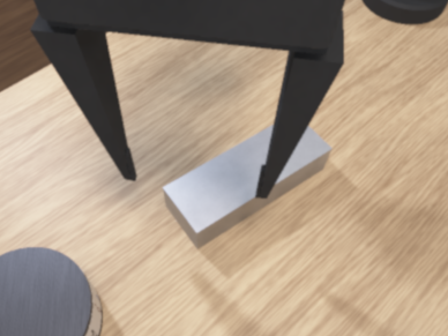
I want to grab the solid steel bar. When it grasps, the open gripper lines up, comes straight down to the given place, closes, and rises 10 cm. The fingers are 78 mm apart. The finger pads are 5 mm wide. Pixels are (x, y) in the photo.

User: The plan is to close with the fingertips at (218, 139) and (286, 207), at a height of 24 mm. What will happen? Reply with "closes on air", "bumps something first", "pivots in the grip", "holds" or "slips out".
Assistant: holds
